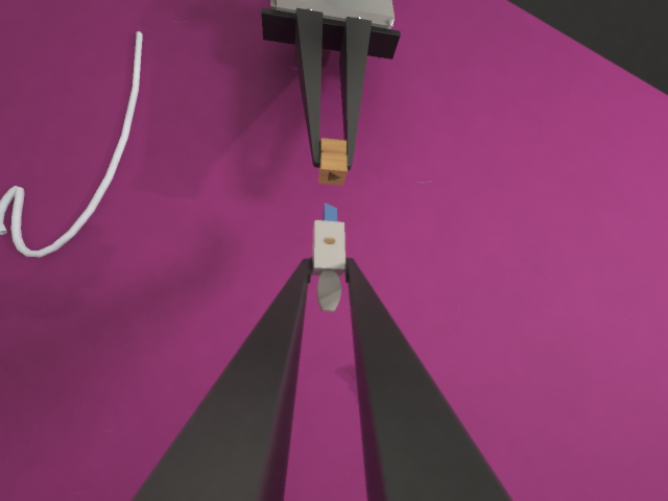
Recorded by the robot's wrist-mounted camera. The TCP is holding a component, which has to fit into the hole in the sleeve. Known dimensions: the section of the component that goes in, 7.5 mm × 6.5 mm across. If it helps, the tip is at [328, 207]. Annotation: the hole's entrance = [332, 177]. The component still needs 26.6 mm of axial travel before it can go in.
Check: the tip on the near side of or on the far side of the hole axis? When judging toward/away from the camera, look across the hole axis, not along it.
Near side

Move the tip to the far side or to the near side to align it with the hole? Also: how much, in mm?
11.5 mm to the far side

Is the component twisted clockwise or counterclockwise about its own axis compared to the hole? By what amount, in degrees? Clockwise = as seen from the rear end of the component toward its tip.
Can't tell exactly from this view: somewhere between 6 degrees clockwise and 23 degrees counterclockwise. I'd look again from closer, or from another side.

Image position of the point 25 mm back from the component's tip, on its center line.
[328, 255]

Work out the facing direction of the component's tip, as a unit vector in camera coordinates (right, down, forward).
[-0.01, -0.91, 0.41]

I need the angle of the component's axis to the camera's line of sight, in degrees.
57

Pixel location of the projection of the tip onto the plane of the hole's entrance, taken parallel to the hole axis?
[328, 163]

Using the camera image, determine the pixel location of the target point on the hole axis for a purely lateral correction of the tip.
[333, 219]
